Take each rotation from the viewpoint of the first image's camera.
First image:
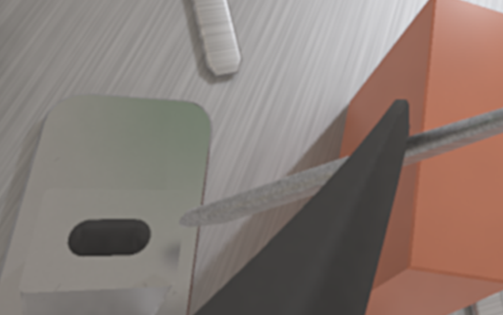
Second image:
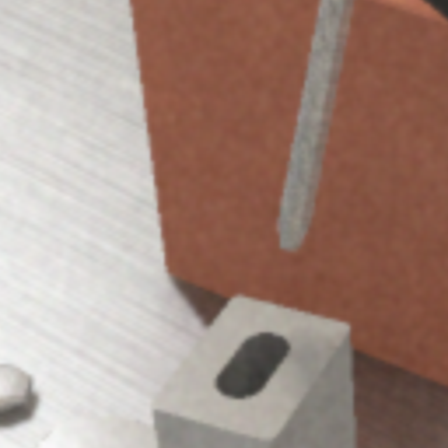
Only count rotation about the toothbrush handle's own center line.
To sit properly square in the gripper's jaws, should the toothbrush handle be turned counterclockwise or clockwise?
Clockwise
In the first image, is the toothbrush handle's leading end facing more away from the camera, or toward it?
Away
